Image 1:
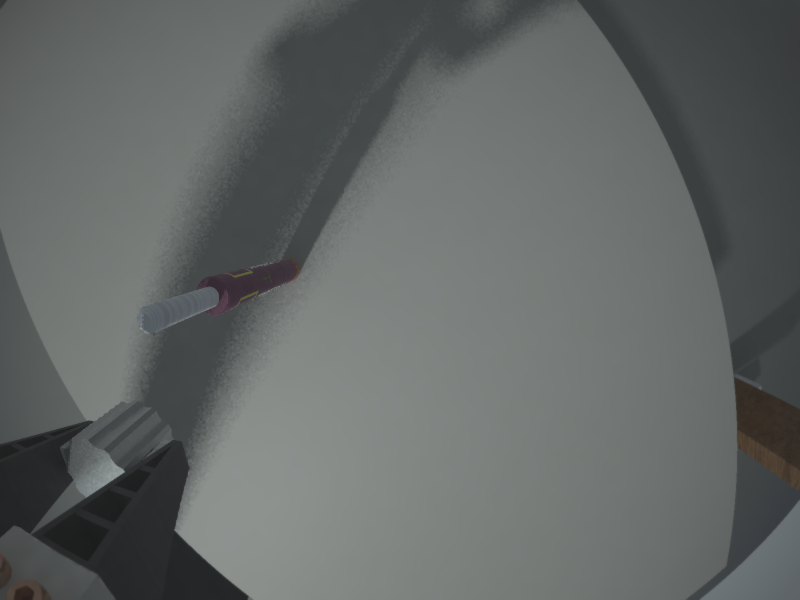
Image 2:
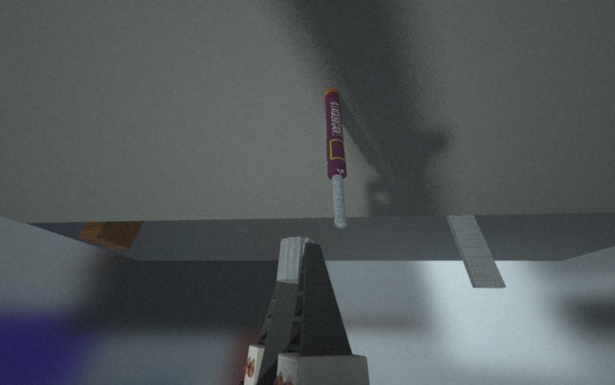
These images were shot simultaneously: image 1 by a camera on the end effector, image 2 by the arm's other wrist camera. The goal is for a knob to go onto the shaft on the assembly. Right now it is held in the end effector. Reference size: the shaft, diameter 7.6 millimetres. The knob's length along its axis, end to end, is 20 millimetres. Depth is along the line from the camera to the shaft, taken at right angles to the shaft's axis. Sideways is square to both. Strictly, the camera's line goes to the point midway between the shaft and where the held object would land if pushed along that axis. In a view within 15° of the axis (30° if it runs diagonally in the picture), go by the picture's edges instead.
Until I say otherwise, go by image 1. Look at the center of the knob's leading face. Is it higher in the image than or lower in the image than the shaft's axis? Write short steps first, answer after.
Leading end at (143, 438), shaft at (144, 321)
Gap along the axis ≈ 13.2 mm
Pushed straight on, it lands at (169, 415)
Its miss has a component of 93.7 px down in the image
Scale that way ≈ 3.73 px/mm
Offset = 93.7 / 3.73 = 25.1 mm
Answer: lower
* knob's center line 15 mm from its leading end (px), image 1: (111, 469)
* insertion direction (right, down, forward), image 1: [-0.01, -0.16, 0.99]
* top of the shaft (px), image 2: (340, 227)
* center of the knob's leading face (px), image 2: (299, 242)
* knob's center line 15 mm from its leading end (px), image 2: (297, 270)
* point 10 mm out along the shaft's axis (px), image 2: (341, 243)
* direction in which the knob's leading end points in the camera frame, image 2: [0.04, -0.86, 0.51]
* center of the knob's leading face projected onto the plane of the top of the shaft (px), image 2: (300, 220)
